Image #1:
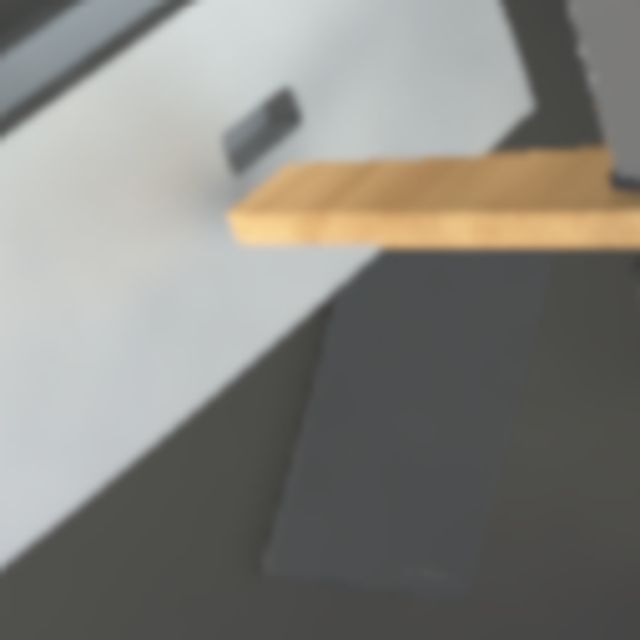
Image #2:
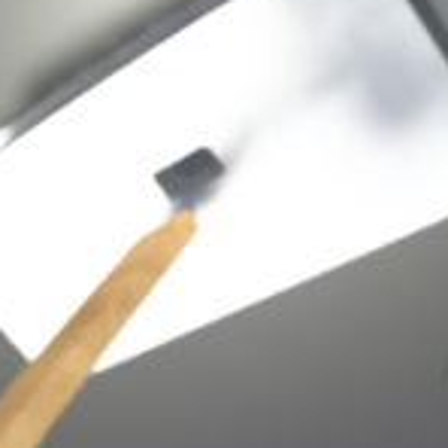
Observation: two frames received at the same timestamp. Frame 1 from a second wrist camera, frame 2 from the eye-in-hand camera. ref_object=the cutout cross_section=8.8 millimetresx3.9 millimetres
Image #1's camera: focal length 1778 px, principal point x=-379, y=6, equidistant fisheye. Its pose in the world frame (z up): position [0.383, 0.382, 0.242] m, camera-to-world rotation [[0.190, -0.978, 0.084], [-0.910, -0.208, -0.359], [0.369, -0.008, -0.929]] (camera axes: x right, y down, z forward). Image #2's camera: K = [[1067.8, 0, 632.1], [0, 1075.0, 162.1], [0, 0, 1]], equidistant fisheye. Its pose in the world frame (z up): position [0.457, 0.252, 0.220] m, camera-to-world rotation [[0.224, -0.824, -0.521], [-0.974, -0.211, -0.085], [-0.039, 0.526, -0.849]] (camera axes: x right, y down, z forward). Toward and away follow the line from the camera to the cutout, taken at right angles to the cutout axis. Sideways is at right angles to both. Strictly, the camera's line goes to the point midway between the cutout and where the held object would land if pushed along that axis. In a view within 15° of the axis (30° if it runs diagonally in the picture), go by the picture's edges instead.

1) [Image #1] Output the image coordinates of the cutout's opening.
x=262, y=130
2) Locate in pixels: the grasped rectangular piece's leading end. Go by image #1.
x=266, y=202
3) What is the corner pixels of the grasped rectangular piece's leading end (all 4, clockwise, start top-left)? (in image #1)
x=226, y=214, x=290, y=161, x=305, y=192, x=241, y=245
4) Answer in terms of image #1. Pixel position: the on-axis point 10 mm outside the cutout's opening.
x=351, y=136
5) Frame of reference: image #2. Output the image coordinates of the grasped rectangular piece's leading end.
x=170, y=232
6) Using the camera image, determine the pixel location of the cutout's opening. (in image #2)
x=187, y=173
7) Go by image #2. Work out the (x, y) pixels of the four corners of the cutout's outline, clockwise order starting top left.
x=146, y=174, x=206, y=141, x=229, y=171, x=169, y=203
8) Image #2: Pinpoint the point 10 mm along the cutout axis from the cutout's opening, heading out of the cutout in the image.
x=148, y=231
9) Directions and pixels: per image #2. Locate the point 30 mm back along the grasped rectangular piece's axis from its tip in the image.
x=18, y=419
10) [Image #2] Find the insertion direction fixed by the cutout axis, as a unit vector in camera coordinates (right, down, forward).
[0.04, -0.53, 0.85]
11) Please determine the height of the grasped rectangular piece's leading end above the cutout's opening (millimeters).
2.8 mm
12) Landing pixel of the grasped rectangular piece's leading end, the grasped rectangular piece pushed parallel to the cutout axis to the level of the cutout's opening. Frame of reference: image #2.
x=180, y=217
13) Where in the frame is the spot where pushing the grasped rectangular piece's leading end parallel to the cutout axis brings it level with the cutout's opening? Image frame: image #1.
x=242, y=199
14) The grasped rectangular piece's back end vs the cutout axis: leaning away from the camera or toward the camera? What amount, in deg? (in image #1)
Toward, 3 deg
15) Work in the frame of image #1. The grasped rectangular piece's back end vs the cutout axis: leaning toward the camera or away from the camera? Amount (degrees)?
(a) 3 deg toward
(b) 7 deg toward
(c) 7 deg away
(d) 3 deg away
a
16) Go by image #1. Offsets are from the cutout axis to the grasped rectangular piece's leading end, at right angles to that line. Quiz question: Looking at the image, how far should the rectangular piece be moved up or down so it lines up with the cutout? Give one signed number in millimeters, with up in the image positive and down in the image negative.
+5.6 mm
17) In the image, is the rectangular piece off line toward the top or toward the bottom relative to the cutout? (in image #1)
Toward the bottom
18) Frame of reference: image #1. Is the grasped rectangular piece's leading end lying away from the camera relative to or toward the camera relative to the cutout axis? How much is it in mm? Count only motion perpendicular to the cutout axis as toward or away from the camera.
Toward, 1.4 mm
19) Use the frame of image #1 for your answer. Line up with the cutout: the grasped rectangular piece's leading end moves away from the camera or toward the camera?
Away
